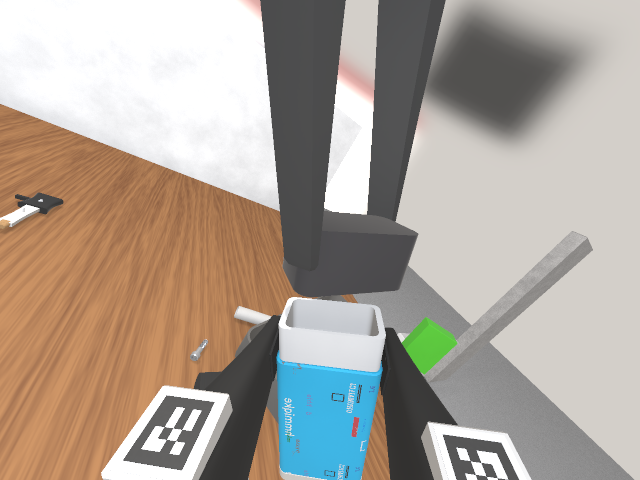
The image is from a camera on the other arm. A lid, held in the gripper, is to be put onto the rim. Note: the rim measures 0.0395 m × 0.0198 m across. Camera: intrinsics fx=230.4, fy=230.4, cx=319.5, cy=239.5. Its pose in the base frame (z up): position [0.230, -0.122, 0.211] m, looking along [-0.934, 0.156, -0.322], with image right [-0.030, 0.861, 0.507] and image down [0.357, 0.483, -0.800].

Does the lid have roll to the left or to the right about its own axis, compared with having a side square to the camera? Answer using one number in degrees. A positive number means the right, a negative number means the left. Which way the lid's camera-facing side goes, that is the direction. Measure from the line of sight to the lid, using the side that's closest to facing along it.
33.5

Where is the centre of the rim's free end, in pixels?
(332,315)

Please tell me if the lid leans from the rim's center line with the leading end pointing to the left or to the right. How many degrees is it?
Left, 7.4°

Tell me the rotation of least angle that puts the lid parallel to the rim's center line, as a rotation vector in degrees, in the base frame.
[8, 1, 1]

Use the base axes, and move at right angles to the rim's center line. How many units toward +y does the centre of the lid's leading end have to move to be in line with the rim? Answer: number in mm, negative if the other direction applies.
-3

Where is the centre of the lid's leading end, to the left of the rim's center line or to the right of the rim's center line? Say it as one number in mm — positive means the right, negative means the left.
2

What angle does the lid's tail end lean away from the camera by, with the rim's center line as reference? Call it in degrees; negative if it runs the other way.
2.3

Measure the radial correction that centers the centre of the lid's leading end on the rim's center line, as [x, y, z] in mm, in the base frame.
[6.3, -2.6, -1.4]

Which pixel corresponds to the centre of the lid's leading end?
(341,276)

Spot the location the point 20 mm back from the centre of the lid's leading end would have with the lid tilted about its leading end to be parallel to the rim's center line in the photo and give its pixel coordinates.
(346,228)

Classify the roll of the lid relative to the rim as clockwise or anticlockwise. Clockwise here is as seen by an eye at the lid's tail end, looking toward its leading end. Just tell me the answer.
Anticlockwise

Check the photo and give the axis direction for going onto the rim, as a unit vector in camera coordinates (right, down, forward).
[-0.05, 0.93, 0.36]

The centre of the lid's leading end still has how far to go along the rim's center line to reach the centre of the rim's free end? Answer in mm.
14 mm

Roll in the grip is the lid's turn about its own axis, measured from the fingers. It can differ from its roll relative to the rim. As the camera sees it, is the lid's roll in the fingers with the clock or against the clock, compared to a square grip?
with the clock

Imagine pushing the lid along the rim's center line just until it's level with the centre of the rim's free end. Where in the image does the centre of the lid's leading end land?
(339,306)

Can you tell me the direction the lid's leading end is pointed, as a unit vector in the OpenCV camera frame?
[-0.18, 0.93, 0.33]

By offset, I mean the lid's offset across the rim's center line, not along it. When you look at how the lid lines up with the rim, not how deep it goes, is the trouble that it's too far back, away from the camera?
Yes

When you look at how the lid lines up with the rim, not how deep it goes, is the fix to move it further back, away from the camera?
No
